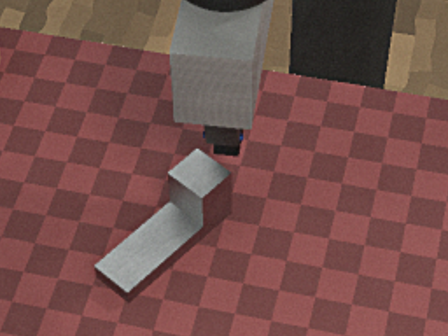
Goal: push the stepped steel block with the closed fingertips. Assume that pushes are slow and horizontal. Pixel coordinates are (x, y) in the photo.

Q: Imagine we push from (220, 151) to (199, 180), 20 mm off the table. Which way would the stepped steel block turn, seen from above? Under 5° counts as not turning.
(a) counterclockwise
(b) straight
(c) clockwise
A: b

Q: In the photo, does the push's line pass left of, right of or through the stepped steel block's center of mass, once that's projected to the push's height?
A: Through it

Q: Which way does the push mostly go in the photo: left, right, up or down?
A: down
